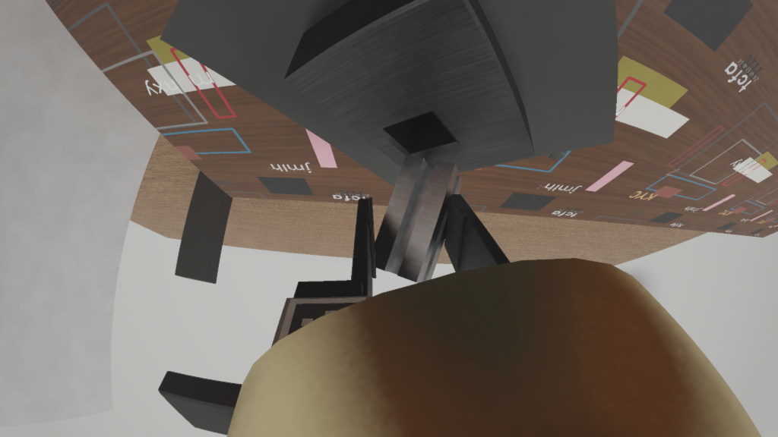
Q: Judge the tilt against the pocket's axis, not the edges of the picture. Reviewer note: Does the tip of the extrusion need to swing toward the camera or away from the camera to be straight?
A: The tip needs to swing 9.0° away from the camera.
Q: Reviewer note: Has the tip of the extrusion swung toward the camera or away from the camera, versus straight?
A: The tip has swung 9.0° toward the camera.
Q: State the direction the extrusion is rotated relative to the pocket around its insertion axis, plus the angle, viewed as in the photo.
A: clockwise, 14.6°
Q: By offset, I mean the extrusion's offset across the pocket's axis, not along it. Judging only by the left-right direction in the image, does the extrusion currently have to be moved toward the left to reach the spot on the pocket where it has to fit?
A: Yes
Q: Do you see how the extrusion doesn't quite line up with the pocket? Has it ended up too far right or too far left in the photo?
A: It's ended up too far right.
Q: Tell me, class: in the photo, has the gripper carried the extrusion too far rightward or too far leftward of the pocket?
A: It has carried it too far rightward.
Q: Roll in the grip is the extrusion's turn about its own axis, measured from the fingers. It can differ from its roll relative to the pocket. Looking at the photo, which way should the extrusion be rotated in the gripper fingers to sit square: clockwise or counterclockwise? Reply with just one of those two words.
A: clockwise
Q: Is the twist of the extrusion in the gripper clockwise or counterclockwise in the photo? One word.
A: counterclockwise
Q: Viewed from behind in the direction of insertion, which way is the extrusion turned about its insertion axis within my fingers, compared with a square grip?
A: Anticlockwise
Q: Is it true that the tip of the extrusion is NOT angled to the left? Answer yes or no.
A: yes
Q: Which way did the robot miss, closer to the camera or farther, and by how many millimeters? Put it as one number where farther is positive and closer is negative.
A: +13.6 mm
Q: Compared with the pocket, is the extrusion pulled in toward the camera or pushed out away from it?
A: Pushed out
